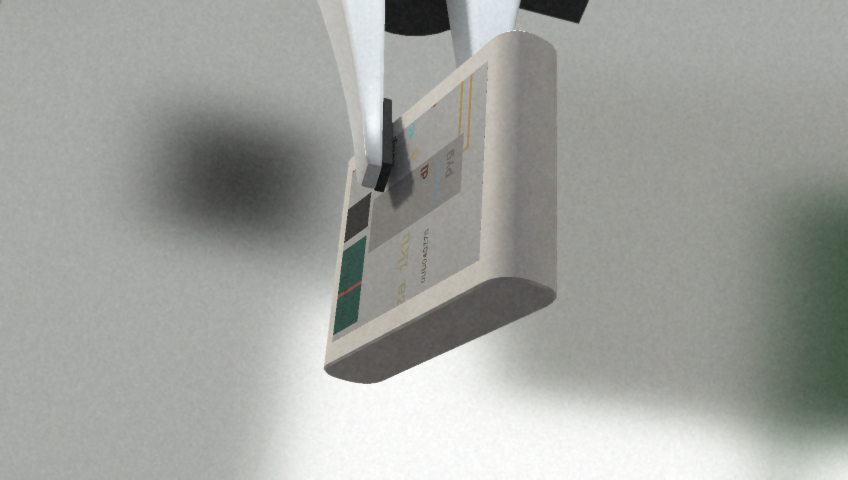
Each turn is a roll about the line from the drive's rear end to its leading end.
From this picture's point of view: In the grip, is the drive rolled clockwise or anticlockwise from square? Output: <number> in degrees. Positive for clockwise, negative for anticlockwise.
18
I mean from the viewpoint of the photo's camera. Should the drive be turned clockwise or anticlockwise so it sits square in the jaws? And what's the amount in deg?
18 degrees anticlockwise
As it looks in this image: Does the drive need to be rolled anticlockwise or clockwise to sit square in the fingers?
anticlockwise
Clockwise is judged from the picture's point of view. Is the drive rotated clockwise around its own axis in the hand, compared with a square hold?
yes
